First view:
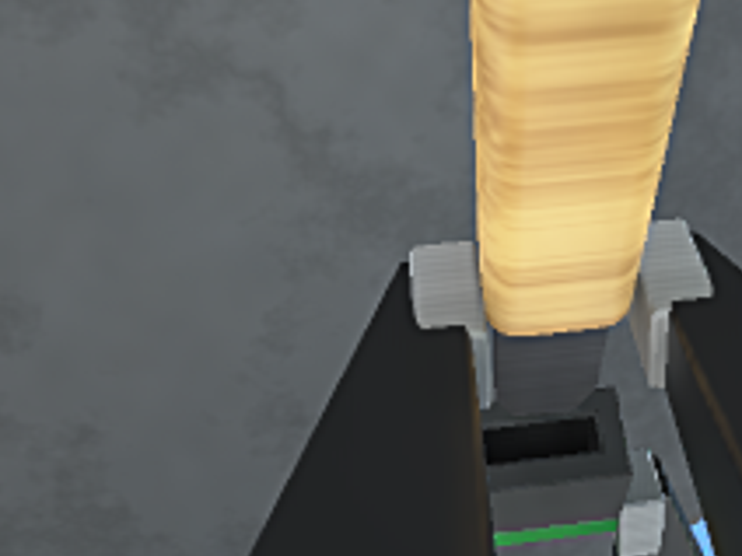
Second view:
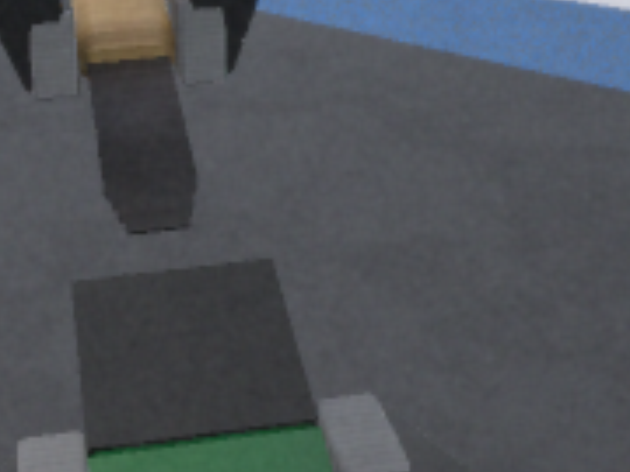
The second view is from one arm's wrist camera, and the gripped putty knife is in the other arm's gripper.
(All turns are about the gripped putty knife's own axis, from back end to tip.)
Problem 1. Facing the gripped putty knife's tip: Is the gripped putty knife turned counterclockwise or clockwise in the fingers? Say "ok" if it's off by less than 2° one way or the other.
ok

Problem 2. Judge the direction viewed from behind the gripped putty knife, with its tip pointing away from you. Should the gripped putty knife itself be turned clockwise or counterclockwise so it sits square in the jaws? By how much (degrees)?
0°

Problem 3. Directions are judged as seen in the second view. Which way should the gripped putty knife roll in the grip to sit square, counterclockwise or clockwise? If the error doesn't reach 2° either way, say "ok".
ok
